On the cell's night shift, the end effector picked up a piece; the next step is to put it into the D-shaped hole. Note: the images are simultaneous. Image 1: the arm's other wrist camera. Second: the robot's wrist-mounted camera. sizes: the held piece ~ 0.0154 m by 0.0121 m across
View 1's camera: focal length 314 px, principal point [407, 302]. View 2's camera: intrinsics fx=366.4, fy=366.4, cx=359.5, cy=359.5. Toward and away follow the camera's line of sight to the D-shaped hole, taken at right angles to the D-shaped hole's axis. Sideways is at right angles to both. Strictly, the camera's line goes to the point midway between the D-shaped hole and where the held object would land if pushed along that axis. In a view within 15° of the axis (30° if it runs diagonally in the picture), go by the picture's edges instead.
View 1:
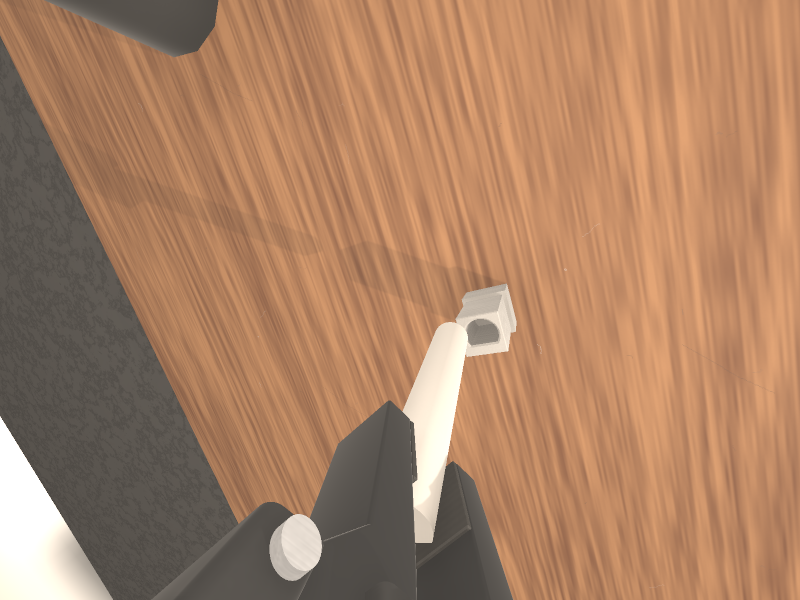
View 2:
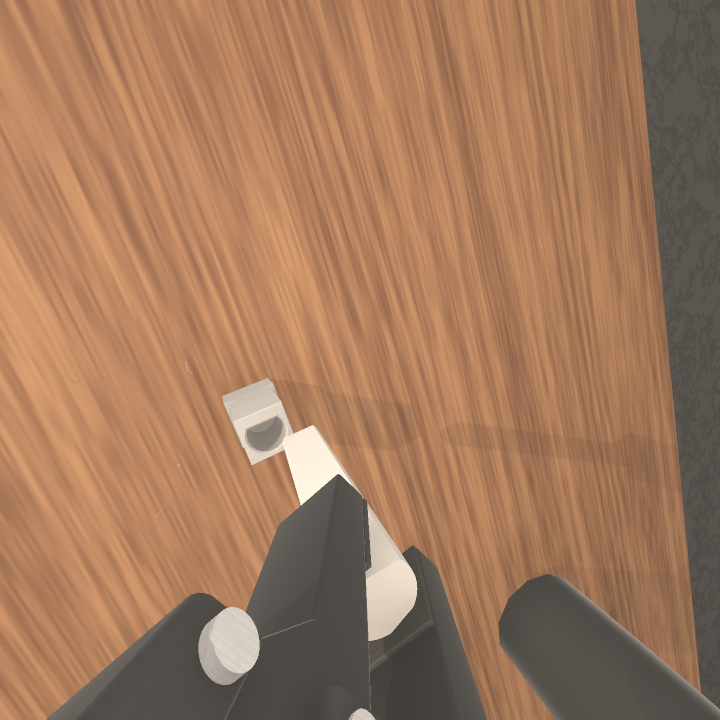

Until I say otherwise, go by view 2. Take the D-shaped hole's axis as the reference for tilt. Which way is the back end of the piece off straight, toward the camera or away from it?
Toward the camera, by 4°.

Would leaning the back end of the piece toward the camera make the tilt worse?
Yes

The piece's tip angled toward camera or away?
away

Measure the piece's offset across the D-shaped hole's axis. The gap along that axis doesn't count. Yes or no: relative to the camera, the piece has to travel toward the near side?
Yes

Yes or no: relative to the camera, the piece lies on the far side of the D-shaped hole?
Yes

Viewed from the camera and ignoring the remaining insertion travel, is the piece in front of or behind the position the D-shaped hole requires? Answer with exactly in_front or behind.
behind

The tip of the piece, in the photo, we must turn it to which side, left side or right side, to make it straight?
left

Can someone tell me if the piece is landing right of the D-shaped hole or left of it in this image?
It's landing right of it.

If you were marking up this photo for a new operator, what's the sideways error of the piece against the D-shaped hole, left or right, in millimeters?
Right, 10.4 mm
